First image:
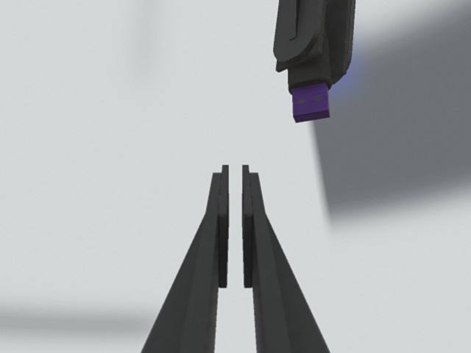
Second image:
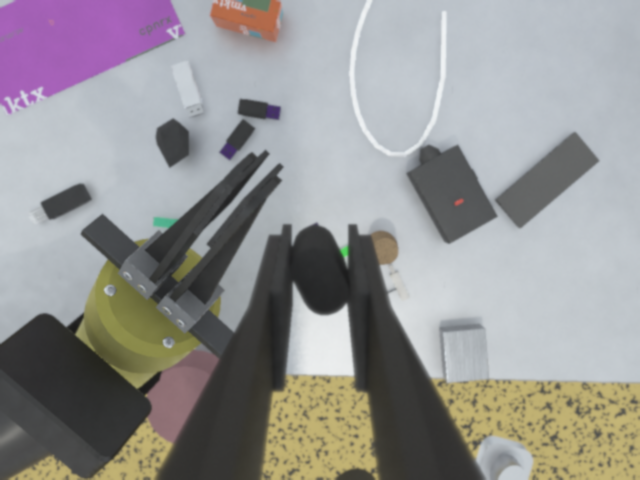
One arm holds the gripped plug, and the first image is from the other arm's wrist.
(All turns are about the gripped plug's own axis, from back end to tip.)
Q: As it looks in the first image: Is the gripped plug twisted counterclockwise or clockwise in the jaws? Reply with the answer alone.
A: clockwise
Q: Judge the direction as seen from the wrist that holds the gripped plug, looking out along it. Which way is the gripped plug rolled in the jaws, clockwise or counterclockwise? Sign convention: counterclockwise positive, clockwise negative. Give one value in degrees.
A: 26.5
